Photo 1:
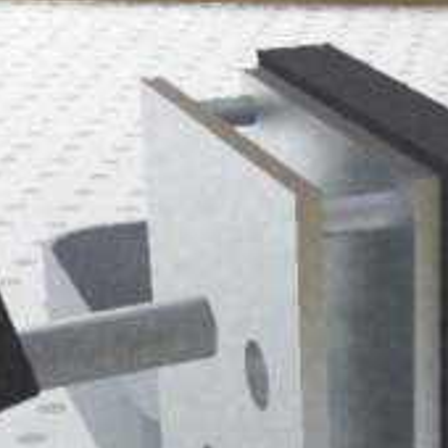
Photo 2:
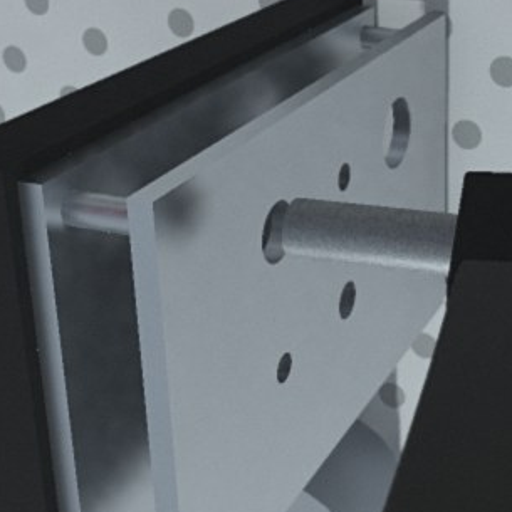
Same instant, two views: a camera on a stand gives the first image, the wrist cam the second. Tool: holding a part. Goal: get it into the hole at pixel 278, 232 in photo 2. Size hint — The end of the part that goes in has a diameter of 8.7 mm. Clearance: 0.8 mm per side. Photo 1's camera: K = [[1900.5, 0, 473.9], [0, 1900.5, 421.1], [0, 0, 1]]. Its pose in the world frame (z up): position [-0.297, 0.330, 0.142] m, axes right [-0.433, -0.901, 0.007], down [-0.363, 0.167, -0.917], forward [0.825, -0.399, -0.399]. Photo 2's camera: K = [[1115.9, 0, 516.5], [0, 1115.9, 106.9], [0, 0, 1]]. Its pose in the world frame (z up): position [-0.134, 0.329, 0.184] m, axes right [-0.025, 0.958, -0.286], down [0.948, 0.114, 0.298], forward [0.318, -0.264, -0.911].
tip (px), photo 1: [206, 325]
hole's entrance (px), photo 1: [256, 375]
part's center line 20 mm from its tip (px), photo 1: [61, 353]
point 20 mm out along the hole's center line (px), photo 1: [119, 398]
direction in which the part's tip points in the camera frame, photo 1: [0.89, -0.20, 0.42]
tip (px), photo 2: [295, 227]
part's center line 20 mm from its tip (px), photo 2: [426, 242]
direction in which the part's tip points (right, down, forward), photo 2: [-0.96, -0.07, 0.25]
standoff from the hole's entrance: 0.0093 m
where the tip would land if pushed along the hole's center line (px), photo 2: [238, 218]
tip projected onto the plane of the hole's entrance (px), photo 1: [271, 315]

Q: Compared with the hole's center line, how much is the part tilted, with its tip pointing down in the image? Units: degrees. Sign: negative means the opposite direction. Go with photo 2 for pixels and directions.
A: 2

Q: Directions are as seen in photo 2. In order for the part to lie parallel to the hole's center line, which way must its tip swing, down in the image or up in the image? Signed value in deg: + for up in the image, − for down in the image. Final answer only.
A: 2

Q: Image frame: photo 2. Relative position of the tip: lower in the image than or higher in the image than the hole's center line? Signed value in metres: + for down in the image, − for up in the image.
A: -0.0011

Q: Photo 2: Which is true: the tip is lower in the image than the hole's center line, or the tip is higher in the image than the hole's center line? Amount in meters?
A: higher, 0.0011 m

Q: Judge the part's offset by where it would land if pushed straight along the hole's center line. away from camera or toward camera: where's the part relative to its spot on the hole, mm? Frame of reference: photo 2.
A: toward camera, 13.5 mm

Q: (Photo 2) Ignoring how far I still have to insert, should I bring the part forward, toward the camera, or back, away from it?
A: I should bring it back.
